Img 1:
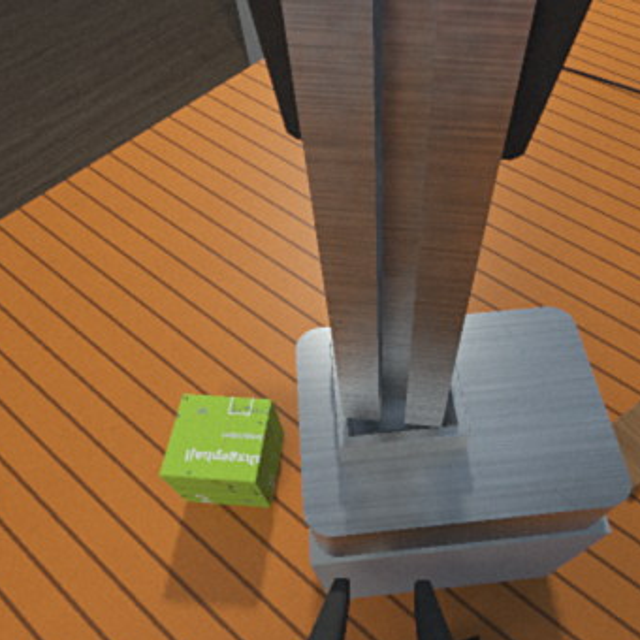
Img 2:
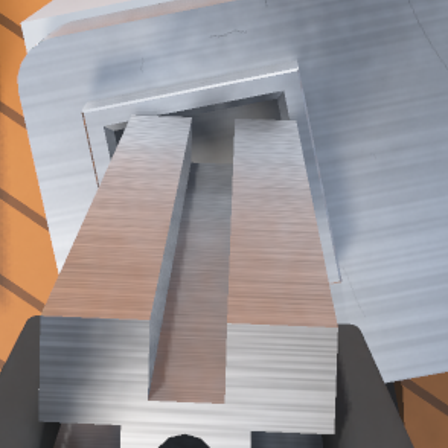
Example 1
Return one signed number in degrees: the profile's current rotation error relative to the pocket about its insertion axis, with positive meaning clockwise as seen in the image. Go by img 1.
13
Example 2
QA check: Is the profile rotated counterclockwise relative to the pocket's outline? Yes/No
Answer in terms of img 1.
No
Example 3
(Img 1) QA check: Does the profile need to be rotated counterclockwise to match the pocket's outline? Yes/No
Yes
